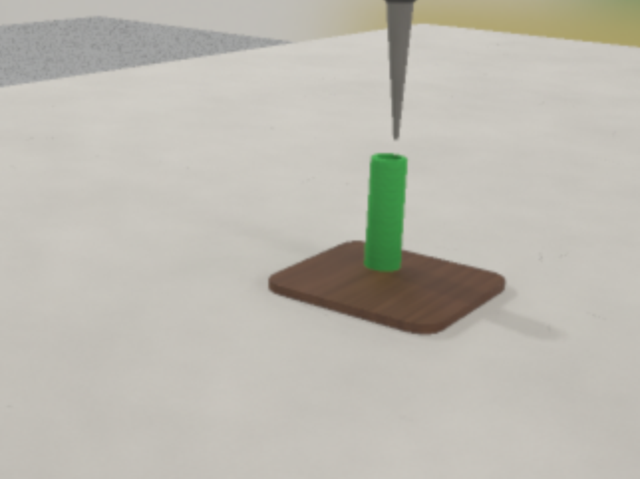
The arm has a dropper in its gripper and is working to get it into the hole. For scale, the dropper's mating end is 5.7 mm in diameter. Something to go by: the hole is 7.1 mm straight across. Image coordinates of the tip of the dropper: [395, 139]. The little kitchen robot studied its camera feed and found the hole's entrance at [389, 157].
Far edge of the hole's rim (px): [389, 154]
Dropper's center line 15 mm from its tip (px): [398, 69]
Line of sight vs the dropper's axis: 77°
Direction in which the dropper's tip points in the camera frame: [0.00, 0.98, 0.21]
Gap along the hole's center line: 24 mm
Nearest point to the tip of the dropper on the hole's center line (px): [394, 75]
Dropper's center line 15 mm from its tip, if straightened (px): [400, 69]
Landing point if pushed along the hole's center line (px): [388, 248]
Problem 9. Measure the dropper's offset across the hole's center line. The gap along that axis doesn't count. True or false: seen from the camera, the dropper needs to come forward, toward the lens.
False
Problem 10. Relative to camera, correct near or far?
Far
